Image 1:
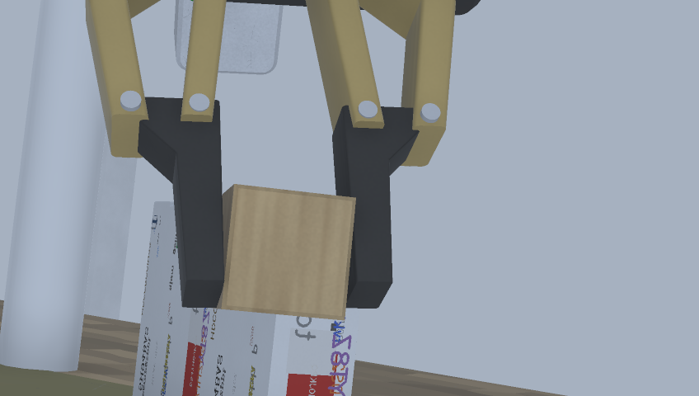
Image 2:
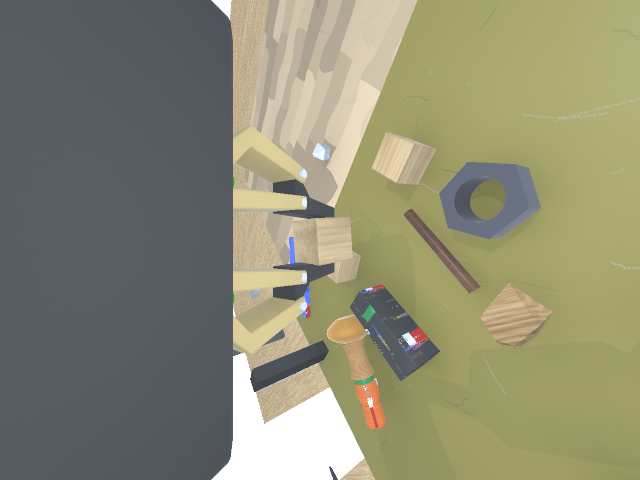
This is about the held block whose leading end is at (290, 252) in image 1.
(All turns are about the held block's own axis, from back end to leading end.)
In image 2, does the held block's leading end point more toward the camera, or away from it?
away
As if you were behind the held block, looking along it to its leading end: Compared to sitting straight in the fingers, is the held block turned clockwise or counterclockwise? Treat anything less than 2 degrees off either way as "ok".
counterclockwise
